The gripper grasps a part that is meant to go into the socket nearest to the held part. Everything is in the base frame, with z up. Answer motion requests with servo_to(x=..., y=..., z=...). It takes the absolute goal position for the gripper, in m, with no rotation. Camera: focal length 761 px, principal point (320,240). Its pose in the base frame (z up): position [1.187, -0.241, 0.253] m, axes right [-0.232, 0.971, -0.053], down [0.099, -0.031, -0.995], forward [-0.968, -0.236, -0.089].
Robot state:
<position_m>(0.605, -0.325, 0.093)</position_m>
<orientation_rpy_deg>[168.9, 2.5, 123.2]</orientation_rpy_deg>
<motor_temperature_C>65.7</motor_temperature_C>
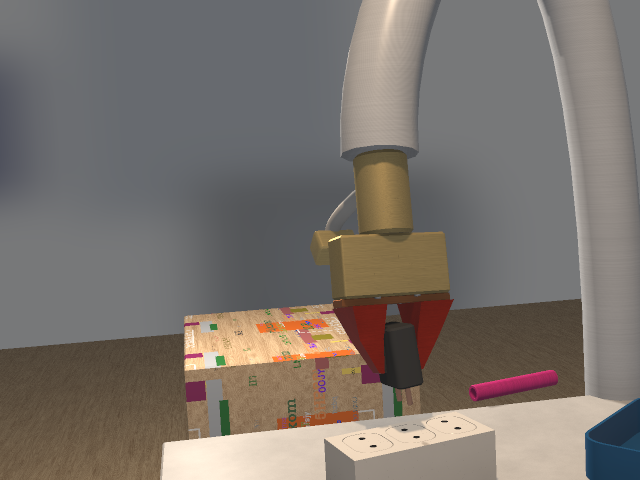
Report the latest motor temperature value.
65.7 C

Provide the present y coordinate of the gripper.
-0.325
